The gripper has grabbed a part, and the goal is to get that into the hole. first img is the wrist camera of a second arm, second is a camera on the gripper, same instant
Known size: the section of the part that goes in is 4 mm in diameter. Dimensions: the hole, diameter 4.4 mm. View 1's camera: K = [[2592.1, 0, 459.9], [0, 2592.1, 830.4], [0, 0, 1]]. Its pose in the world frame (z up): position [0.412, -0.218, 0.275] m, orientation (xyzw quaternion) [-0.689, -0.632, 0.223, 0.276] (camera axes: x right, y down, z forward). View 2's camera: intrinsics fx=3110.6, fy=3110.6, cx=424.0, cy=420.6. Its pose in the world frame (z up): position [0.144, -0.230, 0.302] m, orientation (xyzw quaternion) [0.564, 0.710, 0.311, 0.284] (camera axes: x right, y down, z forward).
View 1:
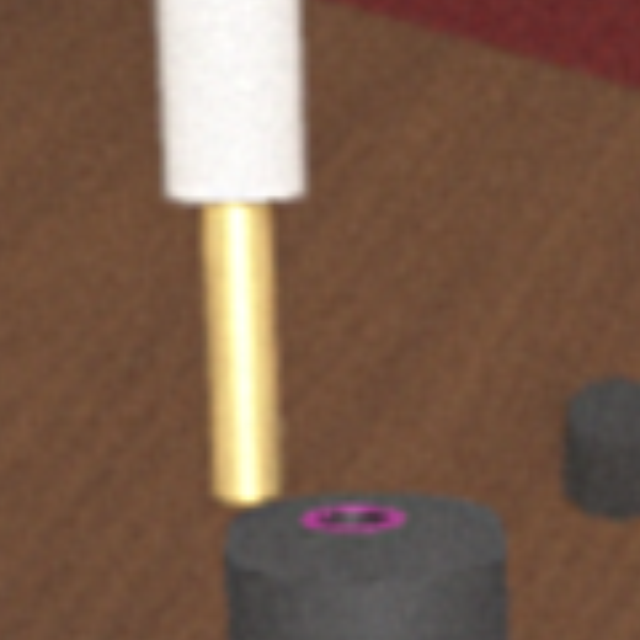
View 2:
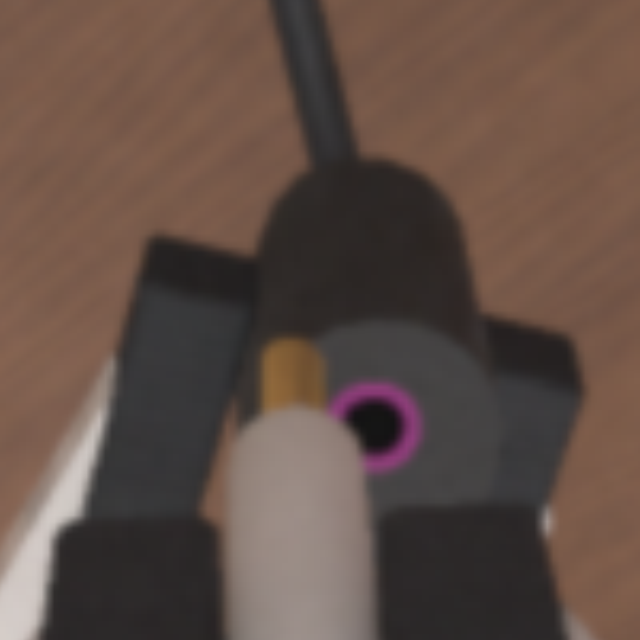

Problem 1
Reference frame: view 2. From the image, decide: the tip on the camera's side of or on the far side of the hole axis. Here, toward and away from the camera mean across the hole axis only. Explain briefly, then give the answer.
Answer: View 2: tip at (292, 364), hole at (372, 427)
View 1: tip at (248, 501), hole at (353, 519)
Let g be the gap along the axis, d the offset away from view 2's camera, and s the offset to the right in view 2
s ≈ -4.9 mm
In view 2 it looks -4.5 mm out along the axis: 0.37 g + 0.93 d + 0.03 s = -4.5
In view 1 it looks 1.2 mm out along the axis: 0.98 g - 0.21 d + 0.07 s = 1.2
Solving: g = 0.5 mm, d = -4.9 mm
Answer: Camera's side

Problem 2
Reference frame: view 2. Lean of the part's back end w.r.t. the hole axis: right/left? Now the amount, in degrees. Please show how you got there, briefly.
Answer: Tip at (292, 364)
30 mm back along its center line: (299, 552)
If it were straight, that would be at (299, 552)
The difference has a component of 0.0 px right
At about 18.15 px/mm, that's 0.0 / 18.15 = 0.0 mm
Its back end leans asin(0.0 / 30) = 0° that way
Answer: 0 deg

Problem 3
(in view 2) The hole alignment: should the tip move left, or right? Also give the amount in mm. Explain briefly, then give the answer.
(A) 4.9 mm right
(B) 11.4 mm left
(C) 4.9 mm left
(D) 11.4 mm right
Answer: Tip at (292, 364), hole at (372, 427)
Gap along the axis ≈ 0.5 mm
Pushed straight in, it lands at (291, 361)
Its miss has a component of 76.1 px left
Scale that way ≈ 15.49 px/mm
Offset = 76.1 / 15.49 = 4.9 mm
Answer: A
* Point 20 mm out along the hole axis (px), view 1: (343, 170)
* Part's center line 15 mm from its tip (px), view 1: (237, 246)
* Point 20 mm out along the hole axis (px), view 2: (385, 550)
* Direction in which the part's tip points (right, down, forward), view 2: [-0.05, -0.36, 0.93]
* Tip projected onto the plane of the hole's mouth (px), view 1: (248, 509)

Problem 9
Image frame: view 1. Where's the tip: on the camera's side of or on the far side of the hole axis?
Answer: Far side

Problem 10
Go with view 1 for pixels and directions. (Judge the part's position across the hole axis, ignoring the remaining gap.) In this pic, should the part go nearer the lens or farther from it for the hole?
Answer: Nearer

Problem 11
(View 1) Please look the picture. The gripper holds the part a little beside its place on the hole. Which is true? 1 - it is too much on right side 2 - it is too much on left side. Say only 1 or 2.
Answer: 2
